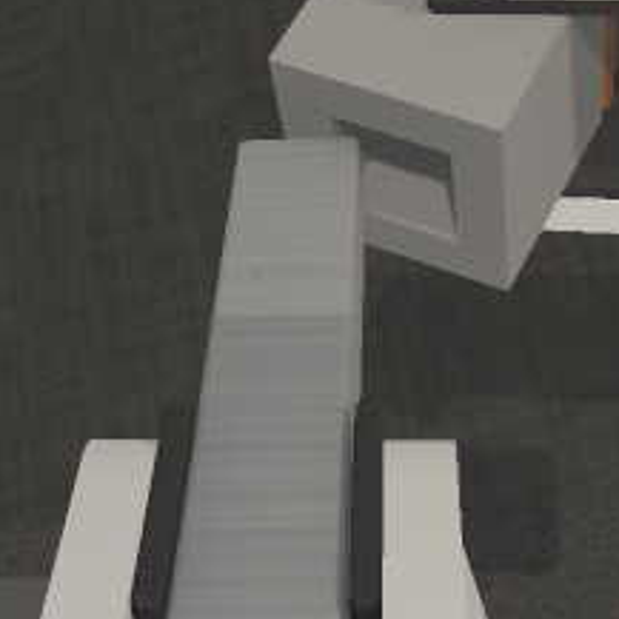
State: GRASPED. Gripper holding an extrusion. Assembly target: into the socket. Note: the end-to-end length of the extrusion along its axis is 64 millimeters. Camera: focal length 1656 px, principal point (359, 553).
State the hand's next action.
Swing the extrusion's tail end 14° left and 32° to the far side, pivoting on its leading end. Roll it 3° clockwise, as seen from its tail end. Move the extrusion 0.006 m right and 0.003 m to the near side. Then push it straight in.
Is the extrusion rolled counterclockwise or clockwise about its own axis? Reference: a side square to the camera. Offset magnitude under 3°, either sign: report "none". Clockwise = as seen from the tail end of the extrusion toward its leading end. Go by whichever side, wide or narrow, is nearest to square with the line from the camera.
counterclockwise
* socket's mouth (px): (393, 180)
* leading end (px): (302, 193)
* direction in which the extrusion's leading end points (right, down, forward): [0.02, -0.65, 0.76]
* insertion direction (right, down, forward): [0.45, -0.81, 0.37]
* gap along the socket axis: 0.004 m
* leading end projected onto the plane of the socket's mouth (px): (324, 158)
